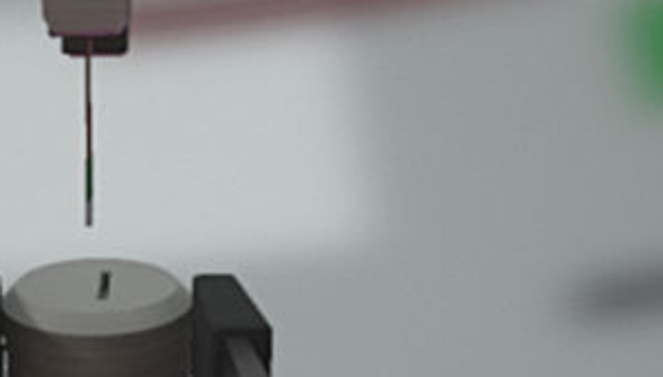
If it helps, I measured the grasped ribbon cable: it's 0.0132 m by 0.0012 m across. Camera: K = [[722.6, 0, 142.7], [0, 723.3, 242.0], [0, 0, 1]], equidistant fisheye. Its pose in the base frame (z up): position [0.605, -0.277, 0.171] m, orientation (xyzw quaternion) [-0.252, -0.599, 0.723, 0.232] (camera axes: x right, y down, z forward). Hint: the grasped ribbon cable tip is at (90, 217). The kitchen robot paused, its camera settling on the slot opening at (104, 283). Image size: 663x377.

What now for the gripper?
Turn the grasped ribbon cable 3° clockwise, as seen from its back end. Move the grasped ribbon cable 2.2 mm right and 4.1 mm to the near side. Then guide it straight in.
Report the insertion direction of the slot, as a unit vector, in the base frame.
[-0.21, -0.38, -0.90]
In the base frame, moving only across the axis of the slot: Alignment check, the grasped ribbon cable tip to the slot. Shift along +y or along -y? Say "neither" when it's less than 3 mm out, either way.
+y
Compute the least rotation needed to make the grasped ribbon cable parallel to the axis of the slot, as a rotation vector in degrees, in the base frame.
[-1, 1, 0]
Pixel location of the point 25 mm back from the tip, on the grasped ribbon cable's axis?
(88, 63)
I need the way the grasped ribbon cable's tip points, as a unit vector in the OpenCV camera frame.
[0.00, 0.96, 0.27]
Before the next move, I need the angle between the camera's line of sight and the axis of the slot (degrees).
70°
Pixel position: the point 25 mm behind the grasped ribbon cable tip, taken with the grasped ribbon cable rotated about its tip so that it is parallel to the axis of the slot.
(87, 63)
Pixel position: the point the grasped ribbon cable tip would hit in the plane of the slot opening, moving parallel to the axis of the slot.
(91, 275)
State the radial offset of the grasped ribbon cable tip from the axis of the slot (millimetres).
4.7 mm
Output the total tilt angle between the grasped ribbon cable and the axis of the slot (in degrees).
1°
